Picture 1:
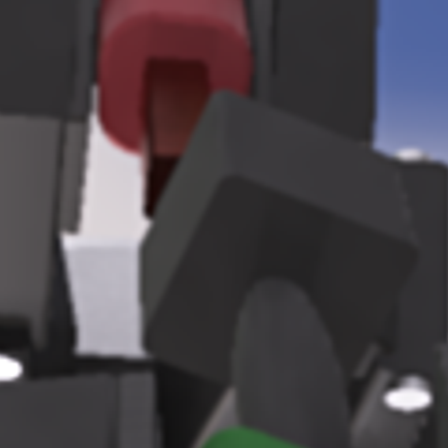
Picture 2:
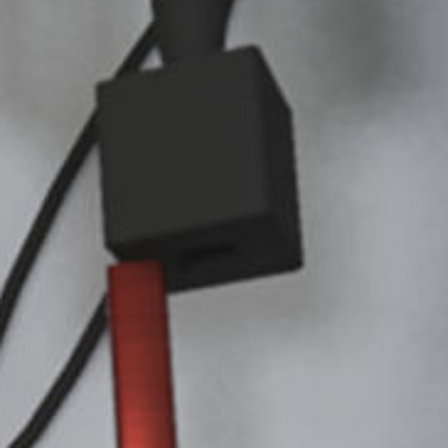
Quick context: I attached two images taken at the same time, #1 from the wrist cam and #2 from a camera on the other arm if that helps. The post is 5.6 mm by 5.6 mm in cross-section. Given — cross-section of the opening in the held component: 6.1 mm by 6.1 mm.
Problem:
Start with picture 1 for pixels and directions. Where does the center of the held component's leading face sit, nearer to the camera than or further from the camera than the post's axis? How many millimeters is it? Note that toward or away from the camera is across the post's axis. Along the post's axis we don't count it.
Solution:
further, 2 mm

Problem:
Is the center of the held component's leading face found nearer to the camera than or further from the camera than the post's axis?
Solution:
further

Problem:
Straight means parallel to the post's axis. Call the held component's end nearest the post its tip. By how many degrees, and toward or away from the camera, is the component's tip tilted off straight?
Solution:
2 degrees, toward the camera.

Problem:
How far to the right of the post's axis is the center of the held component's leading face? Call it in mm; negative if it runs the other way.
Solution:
6

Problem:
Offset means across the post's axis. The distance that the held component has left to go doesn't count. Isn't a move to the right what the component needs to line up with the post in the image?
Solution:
No

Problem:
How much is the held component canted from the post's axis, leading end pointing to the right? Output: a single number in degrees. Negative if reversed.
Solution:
0

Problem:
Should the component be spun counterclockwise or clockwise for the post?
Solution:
Counterclockwise

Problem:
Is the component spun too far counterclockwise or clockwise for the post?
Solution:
Clockwise
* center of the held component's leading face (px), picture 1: (265, 207)
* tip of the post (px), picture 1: (180, 189)
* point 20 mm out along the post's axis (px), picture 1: (188, 297)
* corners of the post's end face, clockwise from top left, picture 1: (148, 153), (220, 158), (212, 226), (141, 220)
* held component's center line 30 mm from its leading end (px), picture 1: (290, 396)
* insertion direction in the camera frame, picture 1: [0.04, -0.51, 0.86]
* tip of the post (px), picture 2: (135, 274)
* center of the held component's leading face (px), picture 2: (206, 259)
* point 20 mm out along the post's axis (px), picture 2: (123, 81)
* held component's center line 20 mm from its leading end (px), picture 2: (193, 60)
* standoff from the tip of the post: 1 mm
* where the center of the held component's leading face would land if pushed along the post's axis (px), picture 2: (207, 266)
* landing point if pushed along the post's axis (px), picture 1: (264, 203)

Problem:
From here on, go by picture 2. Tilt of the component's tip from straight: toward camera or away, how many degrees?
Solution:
Away, 2°

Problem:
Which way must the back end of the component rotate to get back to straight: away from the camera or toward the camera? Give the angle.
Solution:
Away from the camera, 2°
